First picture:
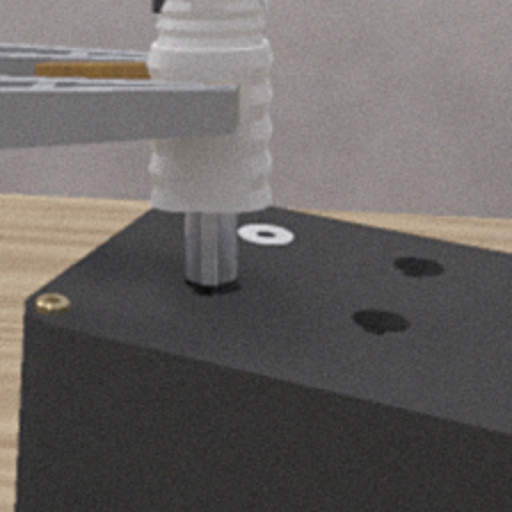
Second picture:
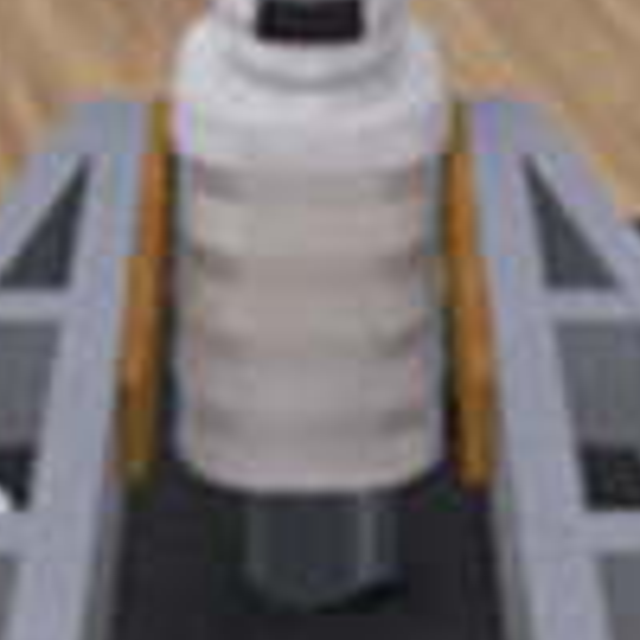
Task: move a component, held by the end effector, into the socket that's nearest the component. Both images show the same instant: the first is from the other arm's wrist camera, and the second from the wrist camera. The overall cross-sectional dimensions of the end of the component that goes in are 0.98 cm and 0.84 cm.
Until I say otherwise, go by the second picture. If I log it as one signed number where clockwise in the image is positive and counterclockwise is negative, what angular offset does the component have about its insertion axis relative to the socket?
-15°

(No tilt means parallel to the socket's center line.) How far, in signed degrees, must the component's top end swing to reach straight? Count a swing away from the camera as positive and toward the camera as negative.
+6°

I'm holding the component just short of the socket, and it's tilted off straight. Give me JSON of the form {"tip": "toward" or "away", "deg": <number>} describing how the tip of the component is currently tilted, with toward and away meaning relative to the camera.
{"tip": "away", "deg": 6}

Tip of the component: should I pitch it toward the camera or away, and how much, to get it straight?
Toward, 6°

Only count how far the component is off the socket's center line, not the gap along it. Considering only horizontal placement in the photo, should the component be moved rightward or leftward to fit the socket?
It should be moved rightward.

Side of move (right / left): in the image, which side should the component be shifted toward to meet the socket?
Right

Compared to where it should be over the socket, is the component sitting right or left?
left

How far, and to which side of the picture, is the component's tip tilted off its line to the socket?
3° to the right

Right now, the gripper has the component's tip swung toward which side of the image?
Right
